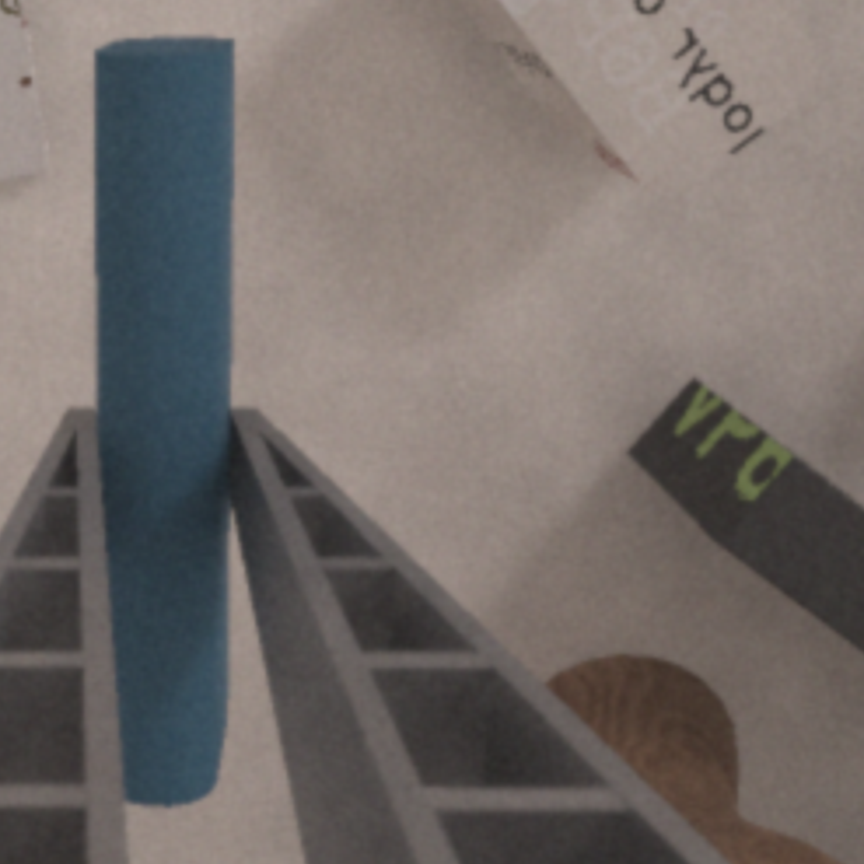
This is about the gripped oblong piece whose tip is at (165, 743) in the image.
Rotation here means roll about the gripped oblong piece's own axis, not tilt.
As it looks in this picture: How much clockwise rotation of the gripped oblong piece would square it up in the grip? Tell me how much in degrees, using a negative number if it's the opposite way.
-10
